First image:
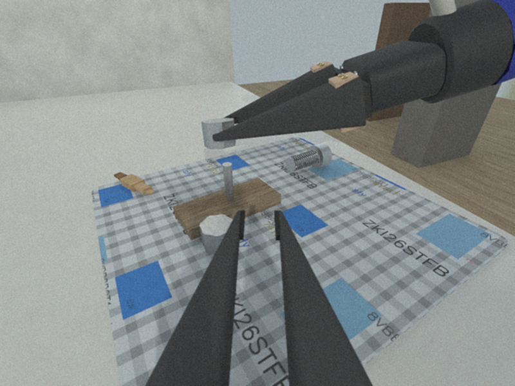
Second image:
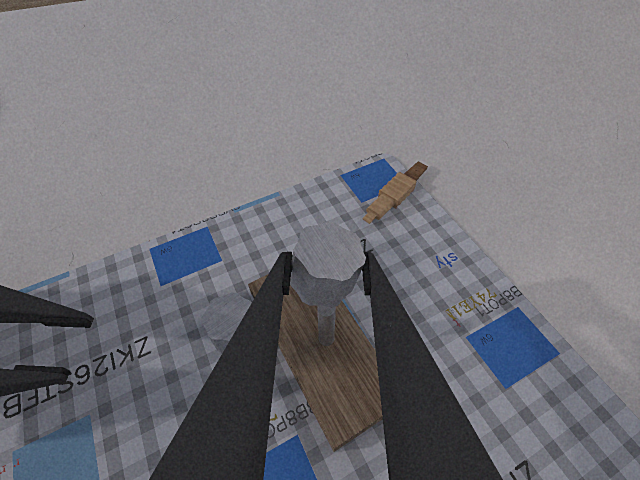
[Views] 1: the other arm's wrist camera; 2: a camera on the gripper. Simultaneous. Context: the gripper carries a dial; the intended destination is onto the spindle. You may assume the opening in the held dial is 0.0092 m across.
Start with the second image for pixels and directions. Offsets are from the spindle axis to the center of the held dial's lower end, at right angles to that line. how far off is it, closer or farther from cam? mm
farther, 4.2 mm
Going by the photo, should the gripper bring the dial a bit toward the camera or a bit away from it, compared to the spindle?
A bit toward the camera, 4.2 mm.
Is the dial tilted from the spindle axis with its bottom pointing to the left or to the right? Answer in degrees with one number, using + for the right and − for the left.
-9.9
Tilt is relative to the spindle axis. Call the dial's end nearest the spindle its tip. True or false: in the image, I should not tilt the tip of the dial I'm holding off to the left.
True
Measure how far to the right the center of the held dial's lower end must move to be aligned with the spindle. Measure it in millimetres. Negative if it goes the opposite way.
+2.3
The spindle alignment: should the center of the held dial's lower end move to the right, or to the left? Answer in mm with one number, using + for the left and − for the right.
-2.3
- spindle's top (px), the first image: [227, 164]
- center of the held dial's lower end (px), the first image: [220, 145]
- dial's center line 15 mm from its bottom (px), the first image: [218, 128]
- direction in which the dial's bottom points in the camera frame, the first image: [0.06, 0.92, 0.39]
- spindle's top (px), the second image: [326, 307]
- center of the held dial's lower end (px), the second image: [321, 278]
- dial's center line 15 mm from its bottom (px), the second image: [327, 260]
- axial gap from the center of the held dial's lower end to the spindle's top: 20.8 mm
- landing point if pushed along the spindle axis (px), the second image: [321, 299]
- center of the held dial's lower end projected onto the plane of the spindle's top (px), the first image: [222, 165]
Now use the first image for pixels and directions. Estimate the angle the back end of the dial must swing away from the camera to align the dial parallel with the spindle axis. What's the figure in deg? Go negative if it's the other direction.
-10.0
